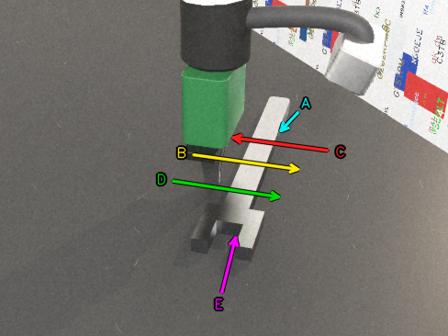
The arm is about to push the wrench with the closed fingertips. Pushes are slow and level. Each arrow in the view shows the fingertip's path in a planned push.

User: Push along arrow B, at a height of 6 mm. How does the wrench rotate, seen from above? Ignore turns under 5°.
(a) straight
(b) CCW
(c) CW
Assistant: c
